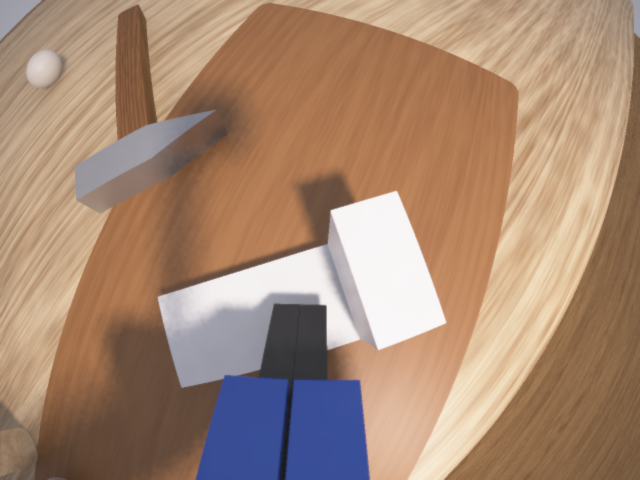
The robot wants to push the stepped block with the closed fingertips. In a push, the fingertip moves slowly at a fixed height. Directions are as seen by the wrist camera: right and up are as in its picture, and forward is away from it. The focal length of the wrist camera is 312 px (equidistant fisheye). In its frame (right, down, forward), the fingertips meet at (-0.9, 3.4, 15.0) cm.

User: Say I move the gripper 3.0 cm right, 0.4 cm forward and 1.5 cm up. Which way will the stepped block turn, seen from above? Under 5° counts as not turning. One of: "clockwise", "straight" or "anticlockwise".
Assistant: straight
